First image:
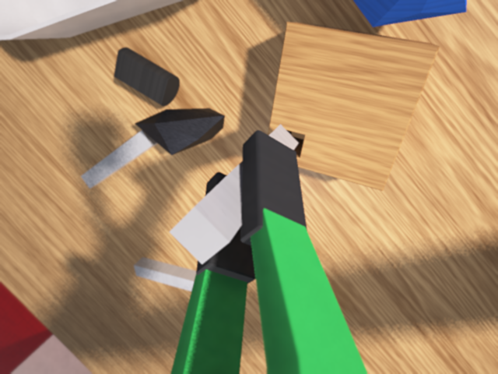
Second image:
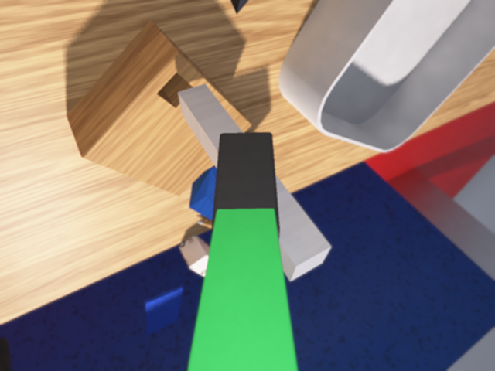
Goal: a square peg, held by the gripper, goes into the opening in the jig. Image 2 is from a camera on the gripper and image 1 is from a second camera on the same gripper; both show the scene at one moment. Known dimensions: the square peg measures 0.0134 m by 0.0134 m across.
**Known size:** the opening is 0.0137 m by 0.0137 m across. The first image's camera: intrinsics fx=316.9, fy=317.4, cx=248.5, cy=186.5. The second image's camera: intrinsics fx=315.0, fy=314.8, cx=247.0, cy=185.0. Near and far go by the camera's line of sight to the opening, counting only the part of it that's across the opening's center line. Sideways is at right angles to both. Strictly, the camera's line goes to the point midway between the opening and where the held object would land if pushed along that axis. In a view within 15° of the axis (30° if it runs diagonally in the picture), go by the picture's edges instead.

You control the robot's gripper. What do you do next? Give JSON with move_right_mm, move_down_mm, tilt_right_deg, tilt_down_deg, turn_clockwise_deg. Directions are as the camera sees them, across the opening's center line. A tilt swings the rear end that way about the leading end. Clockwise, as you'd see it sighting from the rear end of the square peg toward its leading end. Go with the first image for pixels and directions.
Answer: {"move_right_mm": 3.1, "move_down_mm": 3.4, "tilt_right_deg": -2, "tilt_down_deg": 1, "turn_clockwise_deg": -34}
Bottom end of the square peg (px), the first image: (280, 142)
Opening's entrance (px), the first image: (290, 143)
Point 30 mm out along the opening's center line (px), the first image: (274, 162)
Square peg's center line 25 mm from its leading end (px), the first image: (267, 157)
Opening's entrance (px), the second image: (176, 91)
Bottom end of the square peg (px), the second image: (193, 99)
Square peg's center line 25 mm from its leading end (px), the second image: (217, 133)
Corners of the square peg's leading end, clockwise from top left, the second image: (177, 92), (205, 83), (207, 106), (182, 115)
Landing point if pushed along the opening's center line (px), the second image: (185, 89)
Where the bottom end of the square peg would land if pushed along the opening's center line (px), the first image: (285, 136)
